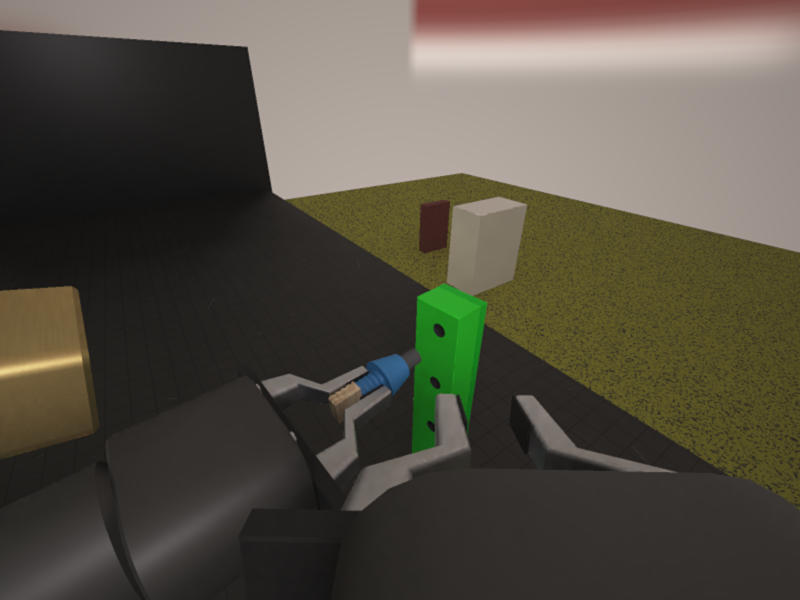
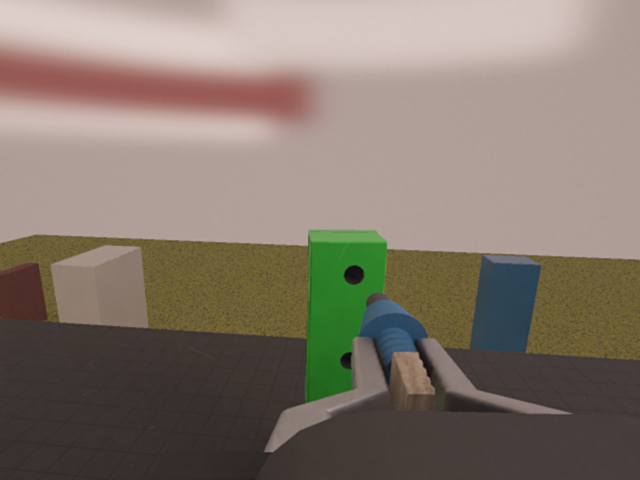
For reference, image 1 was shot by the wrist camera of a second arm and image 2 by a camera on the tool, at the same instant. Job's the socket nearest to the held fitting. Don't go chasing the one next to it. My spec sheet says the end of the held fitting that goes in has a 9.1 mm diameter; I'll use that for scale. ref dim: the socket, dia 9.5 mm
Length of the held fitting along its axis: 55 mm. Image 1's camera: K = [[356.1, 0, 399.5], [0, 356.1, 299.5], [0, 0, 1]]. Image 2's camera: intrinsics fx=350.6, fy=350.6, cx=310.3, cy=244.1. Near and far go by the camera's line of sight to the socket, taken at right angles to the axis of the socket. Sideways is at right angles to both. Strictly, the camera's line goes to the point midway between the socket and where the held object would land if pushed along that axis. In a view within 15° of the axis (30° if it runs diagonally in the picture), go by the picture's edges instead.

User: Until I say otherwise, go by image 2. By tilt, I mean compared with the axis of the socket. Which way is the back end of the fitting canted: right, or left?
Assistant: It's canted left.
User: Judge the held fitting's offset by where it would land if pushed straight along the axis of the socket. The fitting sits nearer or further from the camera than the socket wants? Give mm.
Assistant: Further, 4.7 mm.
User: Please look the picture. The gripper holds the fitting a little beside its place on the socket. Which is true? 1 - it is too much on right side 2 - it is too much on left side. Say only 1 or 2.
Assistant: 1
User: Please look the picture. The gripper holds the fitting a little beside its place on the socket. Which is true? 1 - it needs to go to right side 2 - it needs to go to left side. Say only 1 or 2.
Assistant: 2
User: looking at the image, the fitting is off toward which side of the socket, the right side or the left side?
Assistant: the right side
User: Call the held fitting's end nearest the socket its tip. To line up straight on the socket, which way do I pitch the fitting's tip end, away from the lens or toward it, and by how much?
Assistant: Away from the lens, 4°
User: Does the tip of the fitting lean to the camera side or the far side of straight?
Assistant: It leans to the camera side, by 4°.
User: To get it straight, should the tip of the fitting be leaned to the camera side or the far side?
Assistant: Lean it 4° to the far side.
